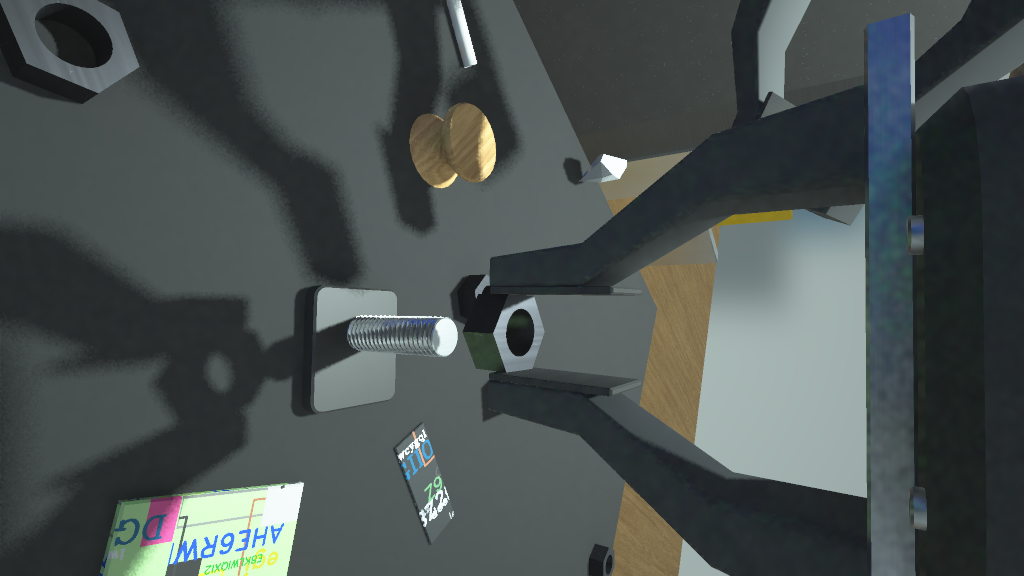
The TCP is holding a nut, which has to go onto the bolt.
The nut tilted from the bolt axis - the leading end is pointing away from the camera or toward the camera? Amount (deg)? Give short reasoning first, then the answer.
Leading end at (489, 330)
10 mm back along its center line: (520, 332)
If it were straight, that would be at (521, 331)
The difference has a component of 1.3 px toward the camera
At about 2.1 px/mm, that's 1.3 / 2.1 = 0.6 mm
Its rear end leans asin(0.6 / 10) = 3° that way, so its leading end points away from the camera
Answer: away, 3 degrees
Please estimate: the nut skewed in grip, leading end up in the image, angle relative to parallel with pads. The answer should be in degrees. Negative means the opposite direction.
0
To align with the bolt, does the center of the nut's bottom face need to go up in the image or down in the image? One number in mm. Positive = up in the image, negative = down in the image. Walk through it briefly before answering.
Leading end at (489, 330), bolt at (445, 336)
Gap along the axis ≈ 17.8 mm
Pushed straight on, it lands at (439, 329)
Its miss has a component of 7.7 px up in the image
Scale that way ≈ 3.47 px/mm
Offset = 7.7 / 3.47 = 2.2 mm
Answer: -2.2
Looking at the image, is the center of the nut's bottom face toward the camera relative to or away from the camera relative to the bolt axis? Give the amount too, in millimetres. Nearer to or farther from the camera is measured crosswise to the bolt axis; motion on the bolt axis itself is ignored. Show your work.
Leading end at (489, 330), bolt at (445, 336)
Gap along the axis ≈ 17.8 mm
Pushed straight on, it lands at (439, 329)
Its miss has a component of 6.3 px toward the camera
Scale that way ≈ 2.31 px/mm
Offset = 6.3 / 2.31 = 2.7 mm
Answer: toward, 2.7 mm
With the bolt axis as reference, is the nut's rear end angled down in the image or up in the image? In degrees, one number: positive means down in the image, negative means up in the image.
1
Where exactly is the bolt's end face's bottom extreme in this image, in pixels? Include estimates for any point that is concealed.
(444, 356)
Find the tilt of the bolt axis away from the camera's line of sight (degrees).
49 degrees
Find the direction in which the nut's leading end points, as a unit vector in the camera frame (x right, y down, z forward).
[-0.80, 0.01, 0.60]
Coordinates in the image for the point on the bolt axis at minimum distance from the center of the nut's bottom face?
(495, 339)
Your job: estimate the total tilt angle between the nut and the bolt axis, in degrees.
4 degrees
